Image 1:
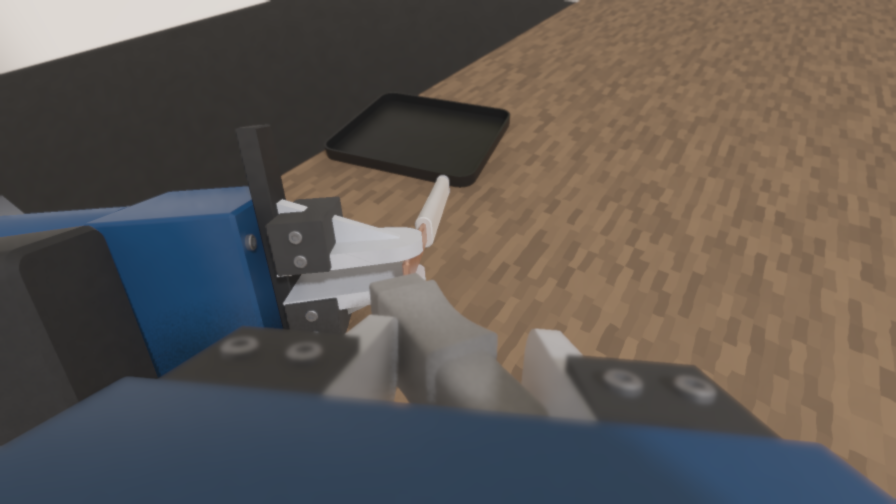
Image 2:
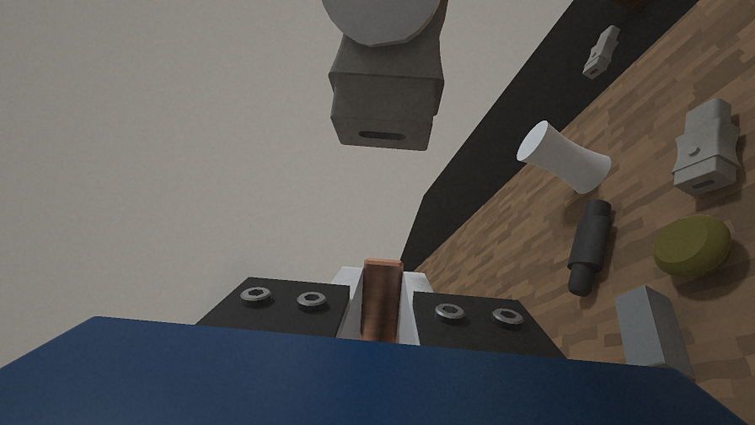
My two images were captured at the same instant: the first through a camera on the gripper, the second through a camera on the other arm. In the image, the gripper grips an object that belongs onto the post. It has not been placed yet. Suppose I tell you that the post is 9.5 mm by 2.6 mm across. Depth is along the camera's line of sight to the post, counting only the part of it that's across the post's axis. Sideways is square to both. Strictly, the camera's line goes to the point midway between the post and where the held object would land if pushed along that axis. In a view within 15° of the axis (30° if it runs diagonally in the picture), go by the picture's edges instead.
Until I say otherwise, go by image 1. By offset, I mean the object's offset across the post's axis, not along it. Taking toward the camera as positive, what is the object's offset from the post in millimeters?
3.4 mm

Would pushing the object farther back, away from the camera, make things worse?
No

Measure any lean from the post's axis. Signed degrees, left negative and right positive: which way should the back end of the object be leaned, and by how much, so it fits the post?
-30°

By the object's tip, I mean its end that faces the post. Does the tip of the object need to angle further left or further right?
Further right

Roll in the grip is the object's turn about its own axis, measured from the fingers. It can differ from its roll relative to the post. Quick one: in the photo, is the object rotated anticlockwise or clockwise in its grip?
It's rotated anticlockwise in its grip.

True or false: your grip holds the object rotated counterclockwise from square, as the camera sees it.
True

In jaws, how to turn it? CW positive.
+4°

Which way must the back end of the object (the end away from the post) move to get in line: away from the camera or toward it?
Away from the camera

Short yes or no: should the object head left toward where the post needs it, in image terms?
Yes

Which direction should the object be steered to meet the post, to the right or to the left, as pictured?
It should be steered to the left.

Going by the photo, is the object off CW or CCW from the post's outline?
It's off 3° CW.

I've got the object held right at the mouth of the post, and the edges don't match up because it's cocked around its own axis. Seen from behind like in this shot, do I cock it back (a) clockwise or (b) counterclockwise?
b

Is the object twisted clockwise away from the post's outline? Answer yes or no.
Yes
